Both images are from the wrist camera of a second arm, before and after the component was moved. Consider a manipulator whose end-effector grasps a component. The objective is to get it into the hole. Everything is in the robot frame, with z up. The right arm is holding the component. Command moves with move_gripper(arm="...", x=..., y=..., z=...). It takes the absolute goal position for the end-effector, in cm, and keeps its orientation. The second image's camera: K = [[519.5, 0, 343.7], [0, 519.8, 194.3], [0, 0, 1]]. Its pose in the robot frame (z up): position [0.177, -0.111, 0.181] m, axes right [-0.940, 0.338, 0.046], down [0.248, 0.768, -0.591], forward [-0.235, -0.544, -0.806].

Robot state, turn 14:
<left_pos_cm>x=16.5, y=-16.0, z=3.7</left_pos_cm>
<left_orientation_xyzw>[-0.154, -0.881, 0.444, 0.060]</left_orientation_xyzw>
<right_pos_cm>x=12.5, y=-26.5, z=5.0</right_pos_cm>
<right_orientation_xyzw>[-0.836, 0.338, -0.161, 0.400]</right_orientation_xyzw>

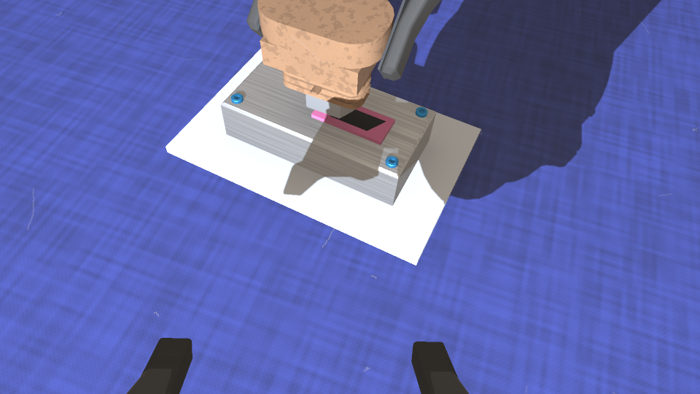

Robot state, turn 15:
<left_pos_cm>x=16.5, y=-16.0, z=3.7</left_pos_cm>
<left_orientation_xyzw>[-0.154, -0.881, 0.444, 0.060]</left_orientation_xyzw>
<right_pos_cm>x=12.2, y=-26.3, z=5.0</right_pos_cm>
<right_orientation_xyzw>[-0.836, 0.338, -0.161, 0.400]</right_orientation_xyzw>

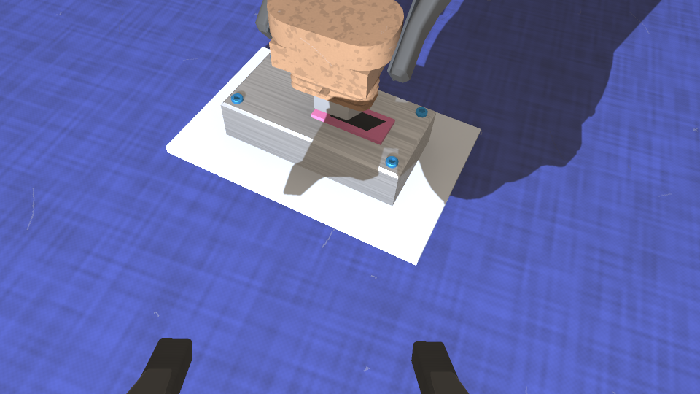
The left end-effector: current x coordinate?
16.5 cm
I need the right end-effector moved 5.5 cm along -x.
move_gripper(arm="right", x=6.7, y=-26.3, z=5.0)
